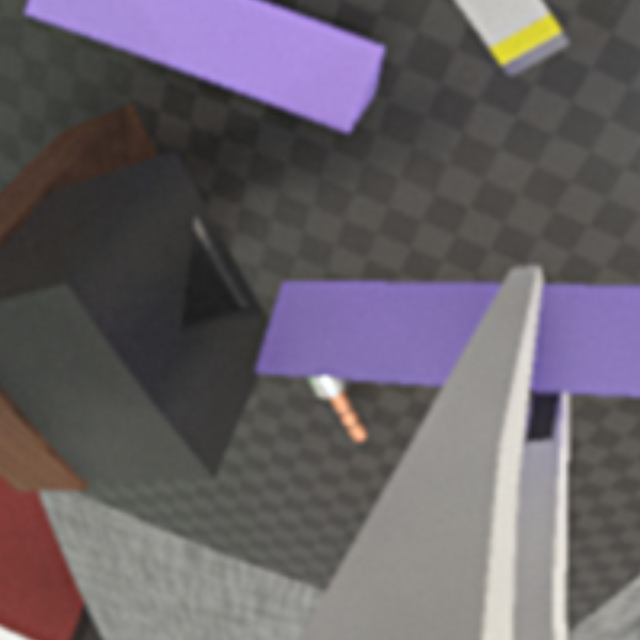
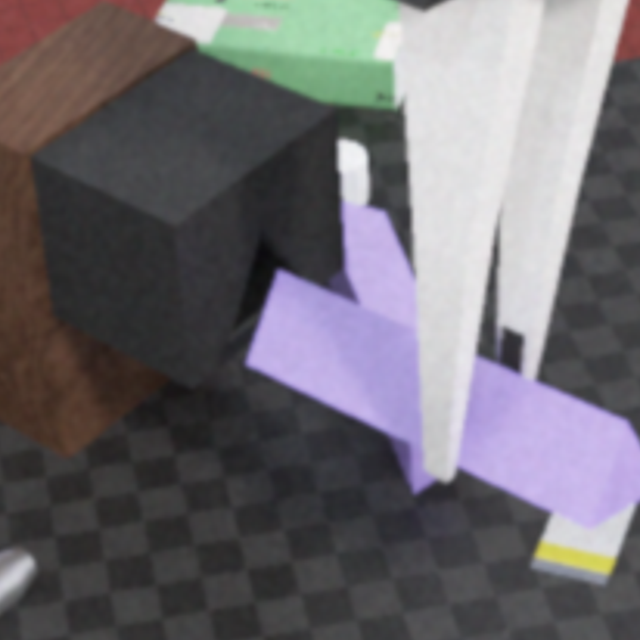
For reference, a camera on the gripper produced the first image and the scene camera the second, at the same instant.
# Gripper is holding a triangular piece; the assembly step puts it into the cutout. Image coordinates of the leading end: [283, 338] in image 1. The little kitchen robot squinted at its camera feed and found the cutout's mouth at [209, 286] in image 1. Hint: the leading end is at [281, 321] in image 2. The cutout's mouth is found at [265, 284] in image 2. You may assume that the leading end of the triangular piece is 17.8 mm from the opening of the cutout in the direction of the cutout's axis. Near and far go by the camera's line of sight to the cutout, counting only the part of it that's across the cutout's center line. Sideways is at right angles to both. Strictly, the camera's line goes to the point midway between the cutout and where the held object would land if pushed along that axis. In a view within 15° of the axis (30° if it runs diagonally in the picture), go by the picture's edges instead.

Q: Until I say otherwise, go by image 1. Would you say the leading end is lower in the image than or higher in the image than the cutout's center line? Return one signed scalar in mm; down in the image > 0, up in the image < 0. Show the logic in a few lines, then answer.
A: Leading end at [283, 338], cutout at [209, 286]
Gap along the axis ≈ 17.8 mm
Pushed straight in, it lands at [226, 346]
Its miss has a component of 62.1 px down in the image
Scale that way ≈ 4.05 px/mm
Offset = 62.1 / 4.05 = 15.3 mm
=> 15.3
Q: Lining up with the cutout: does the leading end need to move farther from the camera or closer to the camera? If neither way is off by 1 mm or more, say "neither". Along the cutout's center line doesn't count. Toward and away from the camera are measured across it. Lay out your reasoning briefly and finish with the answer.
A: Image 1: leading end at [283, 338], cutout at [209, 286]
Image 2: leading end at [281, 321], cutout at [265, 284]
Let g be the gap along the axis, d the offset away from image 1's camera, and s the offset downward in image 1
s ≈ 15.3 mm
In image 1 it looks 15.8 mm out along the axis: 0.79 g + 0.61 d - 0.03 s = 15.8
In image 2 it looks 6.3 mm across the axis (down is positive): 0.98 d + 0.18 s = 6.3
Solving: g = 17.8 mm, d = 3.6 mm
=> closer
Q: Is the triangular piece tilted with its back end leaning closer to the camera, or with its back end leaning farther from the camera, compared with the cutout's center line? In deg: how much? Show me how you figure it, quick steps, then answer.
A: If it were straight, the triangular piece would be seen about 57° from end-on
It's seen about 55° from end-on
Its back end leans 57 - 55 = 2° closer to the camera, so its leading end points farther from the camera
=> closer, 2 deg
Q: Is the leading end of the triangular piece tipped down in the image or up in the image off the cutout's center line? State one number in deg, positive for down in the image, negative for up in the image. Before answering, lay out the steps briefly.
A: Leading end at [283, 338]
50 mm back along its center line: [475, 347]
If it were straight, that would be at [476, 312]
The difference has a component of 33.5 px down in the image
At about 4.63 px/mm, that's 33.5 / 4.63 = 7.2 mm
Its back end leans asin(7.2 / 50) = 8° that way, so its leading end points up in the image
=> -8
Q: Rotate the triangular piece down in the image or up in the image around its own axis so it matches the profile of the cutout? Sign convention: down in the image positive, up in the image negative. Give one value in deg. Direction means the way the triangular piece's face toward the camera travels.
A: 9
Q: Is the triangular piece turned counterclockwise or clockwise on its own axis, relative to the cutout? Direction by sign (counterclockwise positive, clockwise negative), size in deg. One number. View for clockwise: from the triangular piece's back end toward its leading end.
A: -9
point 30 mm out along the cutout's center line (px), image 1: [309, 268]
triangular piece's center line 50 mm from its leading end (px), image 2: [433, 390]
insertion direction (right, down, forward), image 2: [-0.74, -0.29, 0.61]
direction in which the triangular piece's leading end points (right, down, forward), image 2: [-0.66, -0.22, 0.72]
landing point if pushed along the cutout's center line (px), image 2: [226, 294]
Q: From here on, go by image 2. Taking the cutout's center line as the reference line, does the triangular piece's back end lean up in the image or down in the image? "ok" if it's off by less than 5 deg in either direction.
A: ok
